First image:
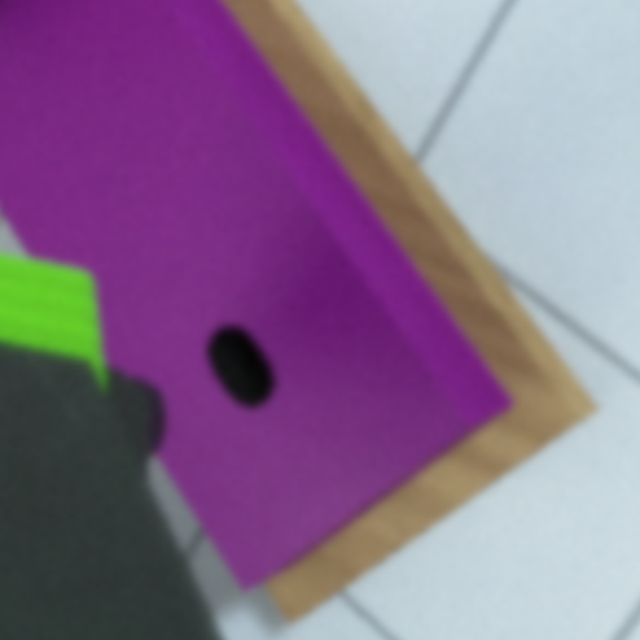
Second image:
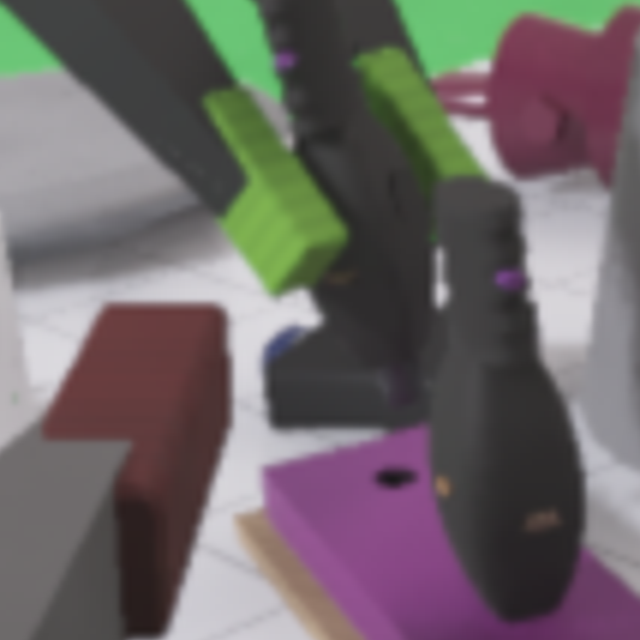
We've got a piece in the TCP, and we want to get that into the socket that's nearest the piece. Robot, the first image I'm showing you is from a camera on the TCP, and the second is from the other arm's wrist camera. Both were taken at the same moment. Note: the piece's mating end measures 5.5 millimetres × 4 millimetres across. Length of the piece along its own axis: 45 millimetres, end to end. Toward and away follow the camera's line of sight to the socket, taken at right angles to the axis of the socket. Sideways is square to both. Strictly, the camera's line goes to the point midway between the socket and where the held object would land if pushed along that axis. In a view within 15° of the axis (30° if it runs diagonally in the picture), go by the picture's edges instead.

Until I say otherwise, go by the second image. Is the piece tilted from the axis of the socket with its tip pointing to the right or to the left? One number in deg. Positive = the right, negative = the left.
8
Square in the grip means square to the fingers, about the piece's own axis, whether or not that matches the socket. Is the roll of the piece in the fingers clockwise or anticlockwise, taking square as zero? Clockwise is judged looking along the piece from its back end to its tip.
Anticlockwise
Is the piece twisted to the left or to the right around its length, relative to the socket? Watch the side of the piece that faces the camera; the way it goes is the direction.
Left
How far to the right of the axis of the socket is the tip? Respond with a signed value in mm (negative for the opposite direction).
2.5
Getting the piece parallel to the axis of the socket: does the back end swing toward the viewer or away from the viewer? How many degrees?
Toward, 3 degrees
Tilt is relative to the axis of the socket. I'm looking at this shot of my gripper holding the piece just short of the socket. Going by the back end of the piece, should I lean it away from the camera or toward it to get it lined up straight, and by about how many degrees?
Toward the camera, 3°
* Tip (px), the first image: (142, 413)
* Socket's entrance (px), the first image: (240, 366)
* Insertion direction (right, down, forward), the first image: [0.65, -0.07, 0.75]
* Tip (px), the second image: (408, 398)
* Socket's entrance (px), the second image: (395, 477)
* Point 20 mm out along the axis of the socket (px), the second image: (372, 300)
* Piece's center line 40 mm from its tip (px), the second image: (306, 32)
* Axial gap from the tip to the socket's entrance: 8.5 mm
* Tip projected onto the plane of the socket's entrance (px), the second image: (417, 471)
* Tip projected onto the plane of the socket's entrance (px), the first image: (216, 384)
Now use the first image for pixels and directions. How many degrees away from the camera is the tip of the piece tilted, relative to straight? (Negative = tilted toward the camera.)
8°
